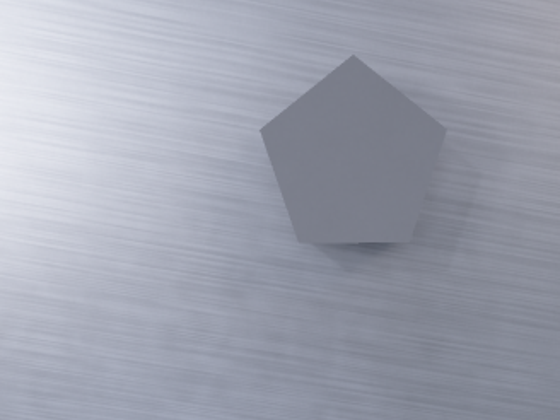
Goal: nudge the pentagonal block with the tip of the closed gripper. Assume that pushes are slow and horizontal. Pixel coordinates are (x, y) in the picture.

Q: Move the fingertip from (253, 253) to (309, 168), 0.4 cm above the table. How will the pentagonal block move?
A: It slides, and turns clockwise by about 20° (seen from above).

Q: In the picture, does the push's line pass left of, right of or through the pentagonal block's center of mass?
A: Left of it

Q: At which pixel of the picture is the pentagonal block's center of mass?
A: (353, 164)

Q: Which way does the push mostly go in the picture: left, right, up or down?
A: up
